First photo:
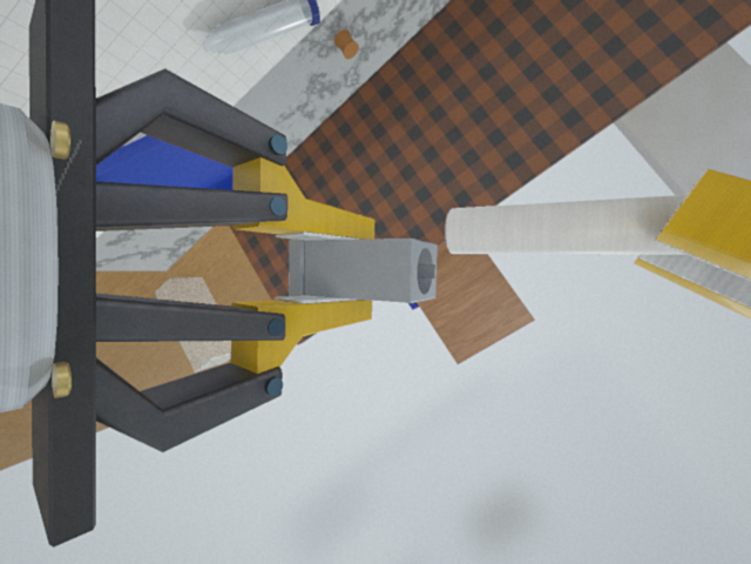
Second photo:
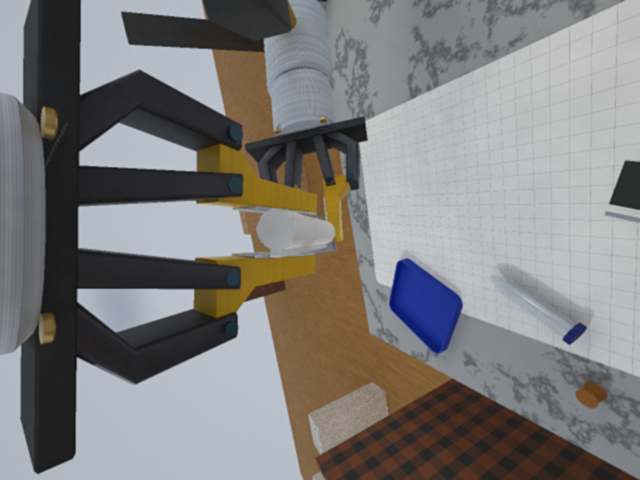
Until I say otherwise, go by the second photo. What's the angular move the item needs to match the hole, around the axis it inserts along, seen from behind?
10.4 degrees counterclockwise
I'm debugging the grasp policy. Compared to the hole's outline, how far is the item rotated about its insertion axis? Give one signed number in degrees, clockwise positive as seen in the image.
10.4°
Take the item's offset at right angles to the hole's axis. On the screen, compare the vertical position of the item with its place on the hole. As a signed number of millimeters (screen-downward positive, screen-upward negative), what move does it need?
+1.9 mm
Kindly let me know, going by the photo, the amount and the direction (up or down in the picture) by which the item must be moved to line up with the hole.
Down, 1.9 mm
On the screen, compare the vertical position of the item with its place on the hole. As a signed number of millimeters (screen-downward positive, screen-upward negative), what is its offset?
-1.9 mm
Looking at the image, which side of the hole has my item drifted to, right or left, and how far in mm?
Right, 11.8 mm
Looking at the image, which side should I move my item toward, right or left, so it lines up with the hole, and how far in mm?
Left, 11.8 mm
